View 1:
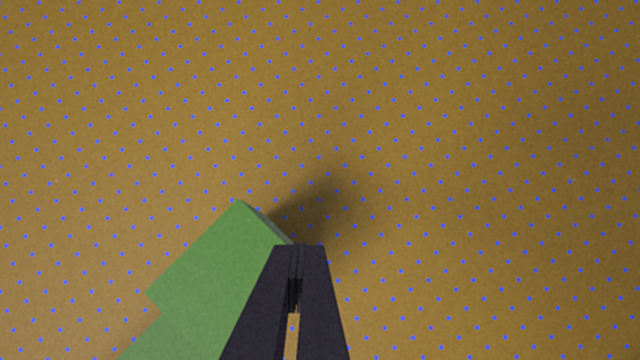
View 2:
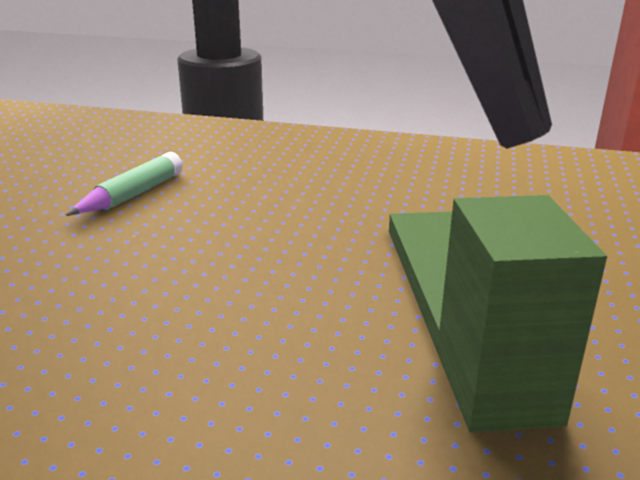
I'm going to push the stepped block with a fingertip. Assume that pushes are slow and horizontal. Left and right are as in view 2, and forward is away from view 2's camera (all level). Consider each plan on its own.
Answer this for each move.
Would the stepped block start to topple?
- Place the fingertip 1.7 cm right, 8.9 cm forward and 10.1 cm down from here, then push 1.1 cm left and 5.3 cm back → No.
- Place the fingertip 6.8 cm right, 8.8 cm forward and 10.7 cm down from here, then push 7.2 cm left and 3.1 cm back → No.
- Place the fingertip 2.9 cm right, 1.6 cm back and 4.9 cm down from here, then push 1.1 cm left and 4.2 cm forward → No.
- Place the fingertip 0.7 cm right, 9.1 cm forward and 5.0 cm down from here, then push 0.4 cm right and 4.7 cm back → No.
